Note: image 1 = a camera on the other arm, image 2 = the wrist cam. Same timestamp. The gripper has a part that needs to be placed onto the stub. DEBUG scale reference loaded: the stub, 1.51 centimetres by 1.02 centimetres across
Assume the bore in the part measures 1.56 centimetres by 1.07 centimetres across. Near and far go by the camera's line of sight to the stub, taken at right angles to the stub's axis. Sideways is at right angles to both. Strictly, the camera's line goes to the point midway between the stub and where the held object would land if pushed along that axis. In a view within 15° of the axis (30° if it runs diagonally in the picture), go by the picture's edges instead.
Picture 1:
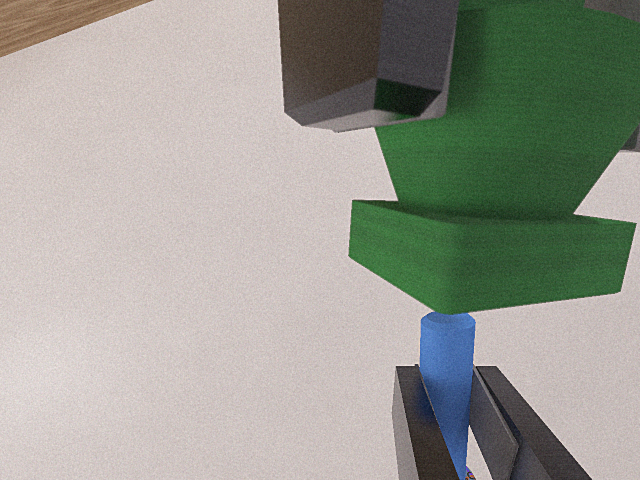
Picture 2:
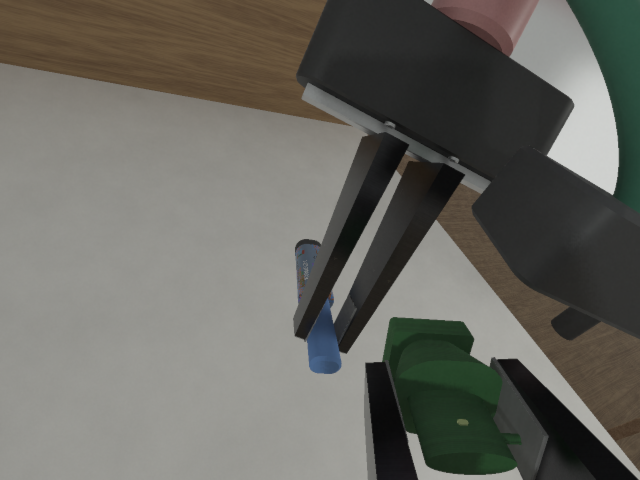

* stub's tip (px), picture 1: (448, 315)
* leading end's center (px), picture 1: (469, 272)
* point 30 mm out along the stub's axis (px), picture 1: (453, 206)
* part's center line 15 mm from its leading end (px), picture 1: (486, 152)
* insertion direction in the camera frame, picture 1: [0.04, 0.97, 0.23]
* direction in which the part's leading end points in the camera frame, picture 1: [-0.06, 0.98, 0.20]
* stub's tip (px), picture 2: (325, 367)
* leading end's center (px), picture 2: (422, 344)
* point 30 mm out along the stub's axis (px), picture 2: (334, 426)
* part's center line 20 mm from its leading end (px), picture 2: (440, 389)
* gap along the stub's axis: 28 mm
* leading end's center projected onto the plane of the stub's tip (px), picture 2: (397, 300)
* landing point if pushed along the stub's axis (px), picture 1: (458, 453)
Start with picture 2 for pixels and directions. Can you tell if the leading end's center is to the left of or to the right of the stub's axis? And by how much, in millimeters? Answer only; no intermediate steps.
39 mm right
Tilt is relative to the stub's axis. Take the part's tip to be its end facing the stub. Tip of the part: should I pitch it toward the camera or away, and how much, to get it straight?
Toward, 2°
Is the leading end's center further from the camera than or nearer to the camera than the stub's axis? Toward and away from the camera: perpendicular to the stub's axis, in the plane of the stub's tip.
nearer
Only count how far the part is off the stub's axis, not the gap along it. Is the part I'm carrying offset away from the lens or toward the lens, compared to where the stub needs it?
It's offset toward the lens.
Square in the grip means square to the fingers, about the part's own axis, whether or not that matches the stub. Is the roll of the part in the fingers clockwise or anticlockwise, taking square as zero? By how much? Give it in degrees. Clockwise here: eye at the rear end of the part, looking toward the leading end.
6° clockwise
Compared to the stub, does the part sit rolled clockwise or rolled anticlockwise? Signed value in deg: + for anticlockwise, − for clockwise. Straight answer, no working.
6
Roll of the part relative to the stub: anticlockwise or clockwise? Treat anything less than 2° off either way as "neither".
anticlockwise
